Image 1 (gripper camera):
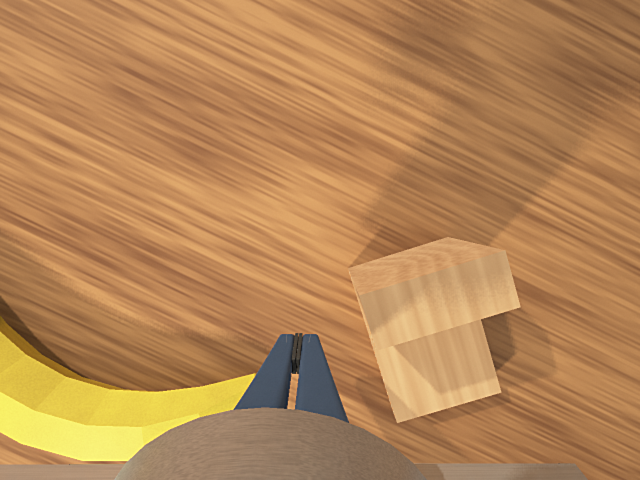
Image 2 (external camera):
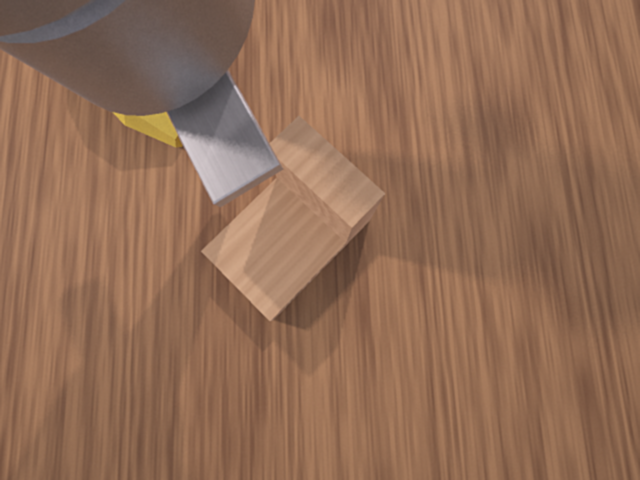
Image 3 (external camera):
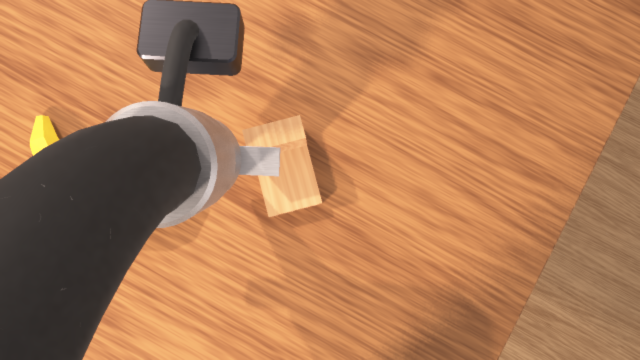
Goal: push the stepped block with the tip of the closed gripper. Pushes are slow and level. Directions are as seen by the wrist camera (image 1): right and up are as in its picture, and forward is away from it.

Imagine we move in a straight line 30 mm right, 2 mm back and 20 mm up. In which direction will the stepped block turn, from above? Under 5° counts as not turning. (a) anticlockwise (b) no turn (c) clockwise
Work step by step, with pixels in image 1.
The push goes from (299, 340) to (372, 292).
In image 1, it goes mostly right.
The center of mass is at (422, 312). Projected to the push's height, it's at (437, 327).
The push's line passes above the center of mass.
Pushing right, above the center of mass, turns it clockwise.
Answer: c

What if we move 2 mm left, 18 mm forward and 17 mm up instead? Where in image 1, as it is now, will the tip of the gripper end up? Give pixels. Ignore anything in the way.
(297, 291)

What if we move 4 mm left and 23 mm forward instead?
(294, 325)
